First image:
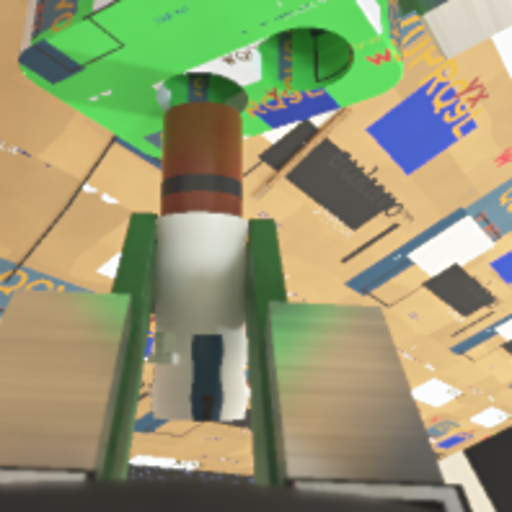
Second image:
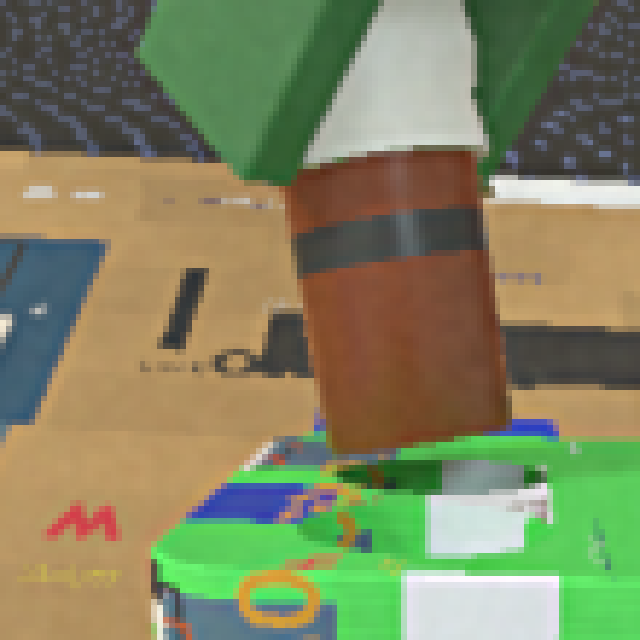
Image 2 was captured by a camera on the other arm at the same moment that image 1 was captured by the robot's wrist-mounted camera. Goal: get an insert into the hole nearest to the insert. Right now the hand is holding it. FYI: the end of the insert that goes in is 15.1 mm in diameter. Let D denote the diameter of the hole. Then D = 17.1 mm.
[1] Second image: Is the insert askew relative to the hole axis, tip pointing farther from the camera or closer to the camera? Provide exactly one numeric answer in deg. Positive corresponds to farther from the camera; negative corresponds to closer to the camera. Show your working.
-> If it were straight, the insert would be seen about 82° from end-on
It's seen about 88° from end-on
Its rear end leans 88 - 82 = 6° farther from the camera, so its tip points closer to the camera
=> -6

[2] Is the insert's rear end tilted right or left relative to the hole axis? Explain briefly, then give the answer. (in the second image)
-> Tip at [422, 441]
20 mm back along its center line: [378, 175]
If it were straight, that would be at [421, 170]
The difference has a component of 43.5 px left
At about 13.3 px/mm, that's 43.5 / 13.3 = 3.3 mm
Its rear end leans asin(3.3 / 20) = 9° that way, so its tip points right
=> left

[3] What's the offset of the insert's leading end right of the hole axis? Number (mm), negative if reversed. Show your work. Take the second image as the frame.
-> Tip at [422, 441], hole at [442, 475]
Gap along the axis ≈ 2.4 mm
Pushed straight in, it lands at [422, 472]
Its miss has a component of 20.1 px left
Scale that way ≈ 12.51 px/mm
Offset = 20.1 / 12.51 = 1.6 mm
=> -1.6

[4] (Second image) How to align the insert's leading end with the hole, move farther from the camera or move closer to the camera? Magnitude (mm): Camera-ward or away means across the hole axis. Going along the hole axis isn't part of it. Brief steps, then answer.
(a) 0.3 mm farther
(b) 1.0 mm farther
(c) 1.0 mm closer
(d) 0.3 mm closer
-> The second image: tip at [422, 441], hole at [442, 475]
The first image: tip at [202, 116], hole at [202, 99]
Let g be the gap along the axis, d the offset away from the second image's camera, and s the offset to the right in the second image
s ≈ -1.6 mm
In the second image it looks 2.6 mm out along the axis: 0.99 g + 0.16 d = 2.6
In the first image it looks 0.3 mm across the axis (right is positive): -0.75 d - 0.66 s = 0.3
Solving: g = 2.5 mm, d = 1.0 mm
=> c
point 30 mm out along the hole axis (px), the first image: [194, 249]
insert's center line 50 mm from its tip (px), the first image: [199, 386]
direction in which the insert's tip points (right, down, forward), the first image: [0.01, -0.99, 0.15]
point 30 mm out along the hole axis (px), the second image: [443, 58]
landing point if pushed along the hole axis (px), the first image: [203, 105]

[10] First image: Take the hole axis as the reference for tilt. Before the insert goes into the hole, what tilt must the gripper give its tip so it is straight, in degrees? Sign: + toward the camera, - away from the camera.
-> -11°
